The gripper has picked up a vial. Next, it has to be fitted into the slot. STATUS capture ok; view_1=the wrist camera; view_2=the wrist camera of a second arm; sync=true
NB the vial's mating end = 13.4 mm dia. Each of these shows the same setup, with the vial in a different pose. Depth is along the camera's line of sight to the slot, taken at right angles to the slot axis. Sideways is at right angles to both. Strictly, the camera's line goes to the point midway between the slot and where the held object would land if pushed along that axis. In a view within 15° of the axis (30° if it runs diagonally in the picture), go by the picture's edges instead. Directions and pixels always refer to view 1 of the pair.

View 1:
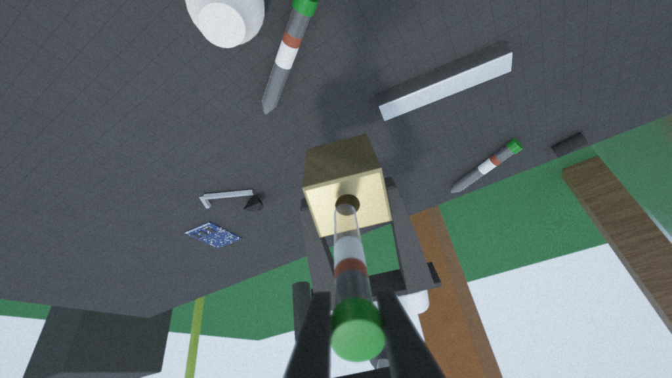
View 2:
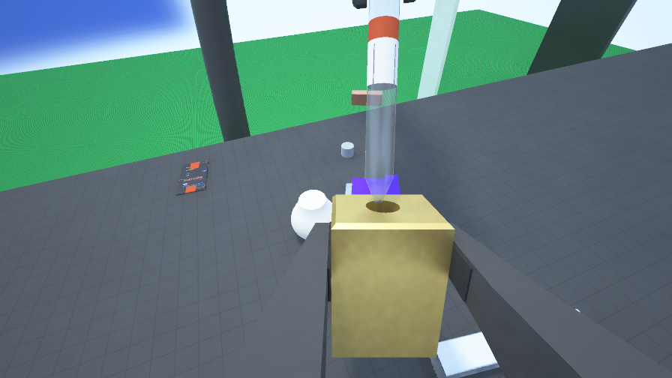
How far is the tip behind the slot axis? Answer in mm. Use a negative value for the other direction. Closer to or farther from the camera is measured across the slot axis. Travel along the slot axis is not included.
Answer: 0

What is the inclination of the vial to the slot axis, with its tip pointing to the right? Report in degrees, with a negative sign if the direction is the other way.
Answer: +1

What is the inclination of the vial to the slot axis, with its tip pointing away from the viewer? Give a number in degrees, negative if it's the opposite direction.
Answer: +10
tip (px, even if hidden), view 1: (344, 206)

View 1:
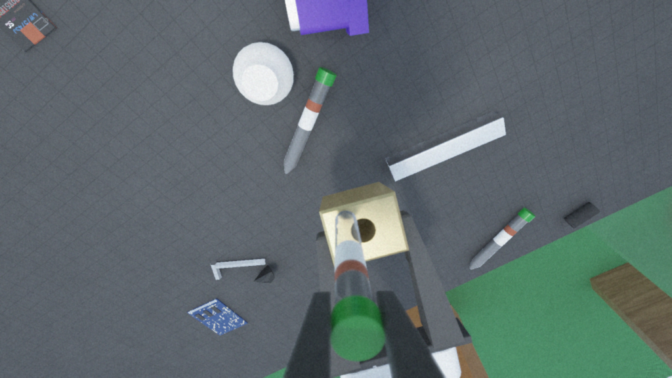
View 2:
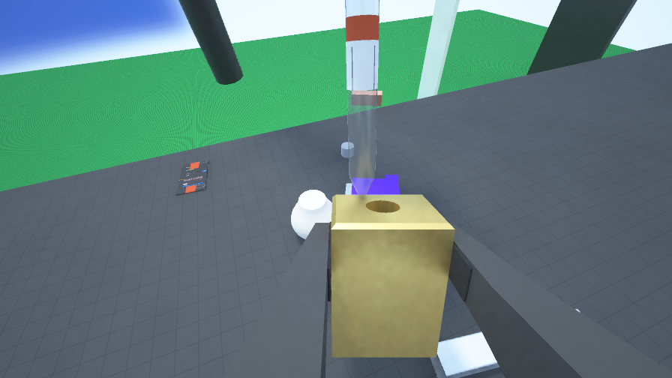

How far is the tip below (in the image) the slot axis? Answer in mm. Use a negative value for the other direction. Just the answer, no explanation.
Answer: -11

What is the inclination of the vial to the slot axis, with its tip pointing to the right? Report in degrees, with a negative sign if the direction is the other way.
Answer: 0

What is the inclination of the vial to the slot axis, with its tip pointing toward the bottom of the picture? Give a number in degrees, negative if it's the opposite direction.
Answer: -9
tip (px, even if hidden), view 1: (345, 214)

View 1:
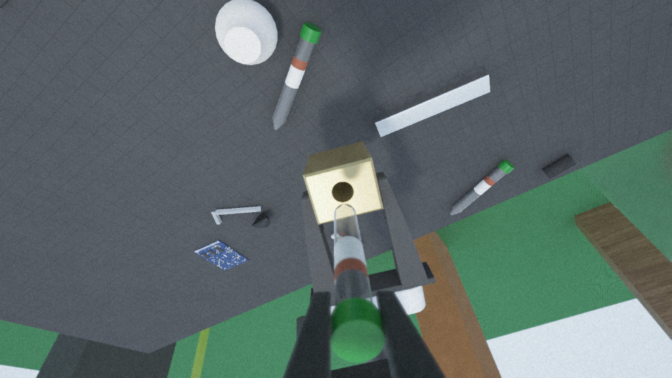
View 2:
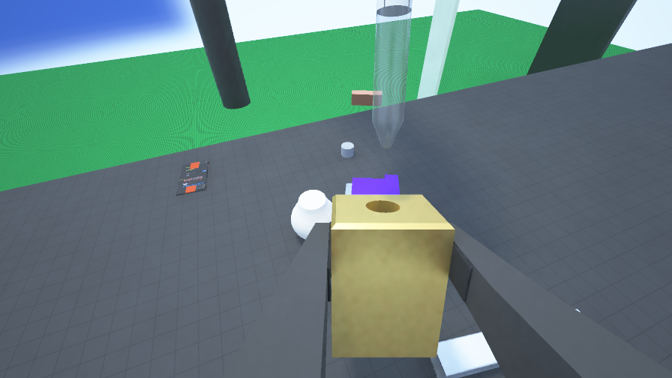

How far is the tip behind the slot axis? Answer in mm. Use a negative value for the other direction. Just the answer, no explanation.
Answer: 0

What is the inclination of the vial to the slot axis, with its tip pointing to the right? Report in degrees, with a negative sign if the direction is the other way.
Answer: 0

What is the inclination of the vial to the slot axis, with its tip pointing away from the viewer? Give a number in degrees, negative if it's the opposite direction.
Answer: 0
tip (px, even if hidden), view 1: (344, 206)

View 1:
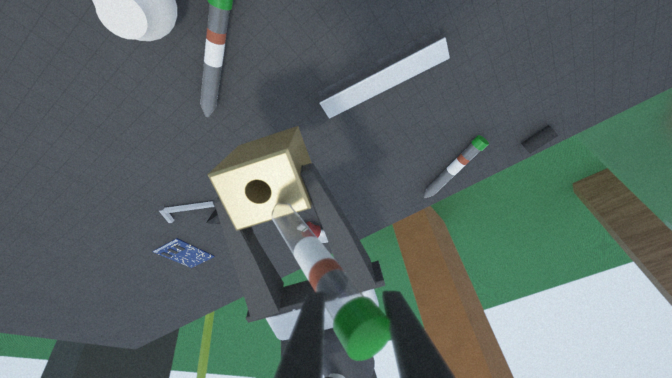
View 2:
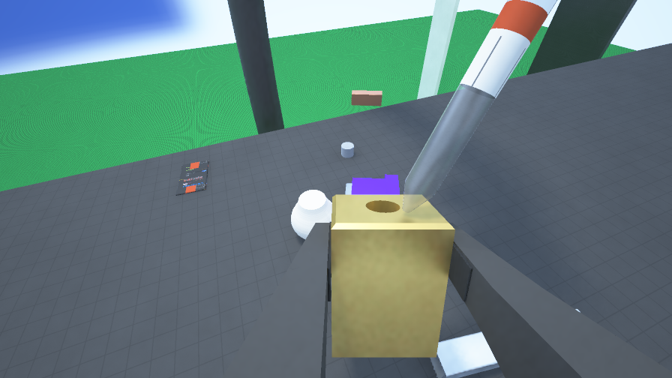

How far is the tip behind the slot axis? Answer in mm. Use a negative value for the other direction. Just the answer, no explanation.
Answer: +3

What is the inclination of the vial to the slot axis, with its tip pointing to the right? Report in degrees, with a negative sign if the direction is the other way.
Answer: -21

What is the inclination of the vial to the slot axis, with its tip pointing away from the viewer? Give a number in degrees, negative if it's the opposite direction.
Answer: +12
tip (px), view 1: (277, 205)

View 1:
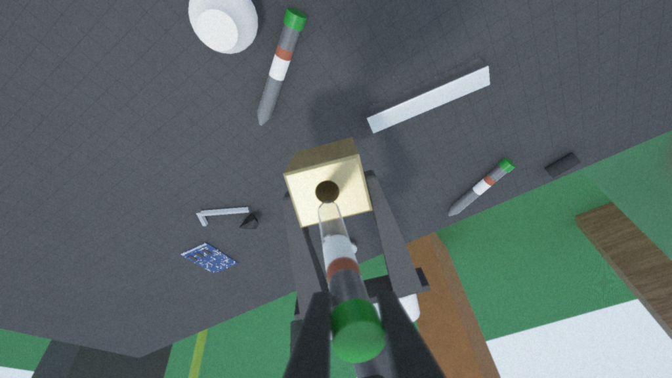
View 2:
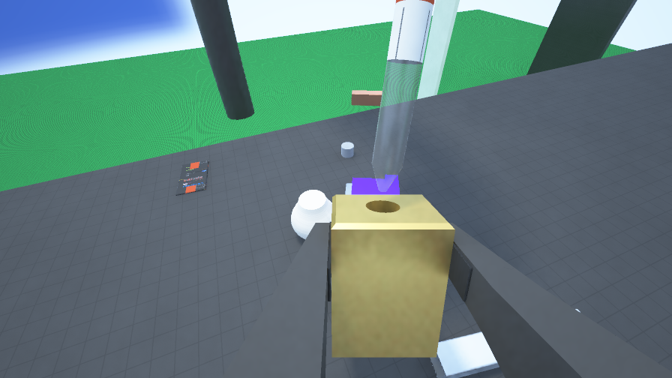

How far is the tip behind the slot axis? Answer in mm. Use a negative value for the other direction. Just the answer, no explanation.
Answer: +4

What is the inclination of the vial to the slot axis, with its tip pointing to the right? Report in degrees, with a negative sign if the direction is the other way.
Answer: -6

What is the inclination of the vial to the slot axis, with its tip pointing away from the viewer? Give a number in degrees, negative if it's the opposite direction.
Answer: -1
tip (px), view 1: (326, 203)
